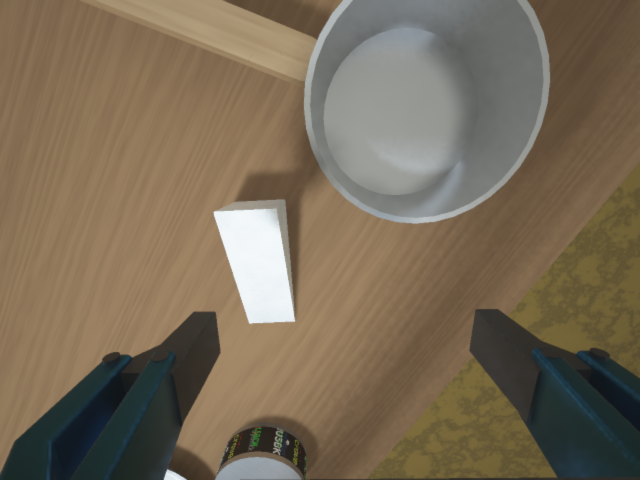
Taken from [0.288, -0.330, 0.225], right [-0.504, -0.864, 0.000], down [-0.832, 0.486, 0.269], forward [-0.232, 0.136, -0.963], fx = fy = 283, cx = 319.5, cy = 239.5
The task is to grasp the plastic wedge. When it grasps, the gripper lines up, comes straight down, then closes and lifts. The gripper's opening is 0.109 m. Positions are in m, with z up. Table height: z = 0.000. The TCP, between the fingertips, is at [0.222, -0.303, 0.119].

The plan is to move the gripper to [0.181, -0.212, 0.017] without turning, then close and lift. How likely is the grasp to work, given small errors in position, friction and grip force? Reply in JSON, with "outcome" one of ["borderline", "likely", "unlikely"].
{"outcome": "unlikely"}

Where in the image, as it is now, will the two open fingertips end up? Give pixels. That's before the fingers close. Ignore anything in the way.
[200, 346] and [327, 345]

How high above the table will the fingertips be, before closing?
0.017 m
